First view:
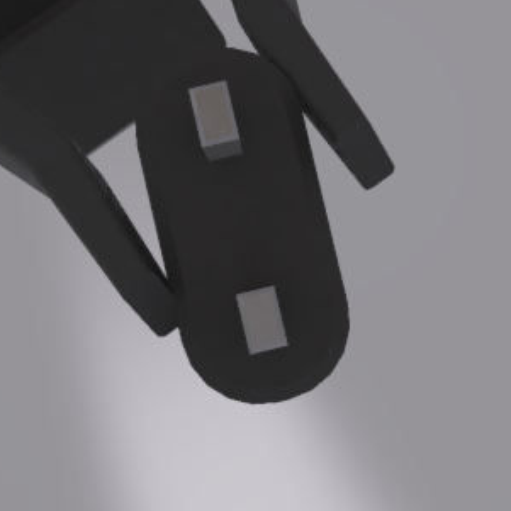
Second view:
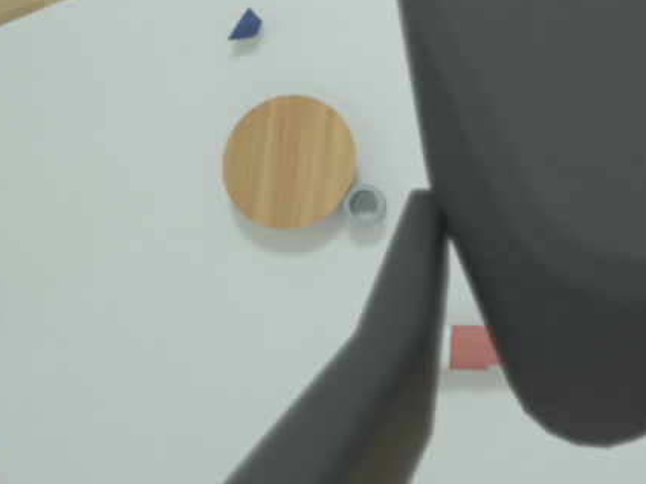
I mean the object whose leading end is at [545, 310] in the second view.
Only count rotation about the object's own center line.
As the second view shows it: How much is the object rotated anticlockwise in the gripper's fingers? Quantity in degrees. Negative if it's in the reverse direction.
22
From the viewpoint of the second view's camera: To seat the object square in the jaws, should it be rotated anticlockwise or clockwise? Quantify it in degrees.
clockwise, 22°
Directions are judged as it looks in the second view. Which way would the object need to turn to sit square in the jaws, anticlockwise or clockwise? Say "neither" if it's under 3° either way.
clockwise
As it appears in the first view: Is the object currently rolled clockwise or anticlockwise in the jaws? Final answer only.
clockwise
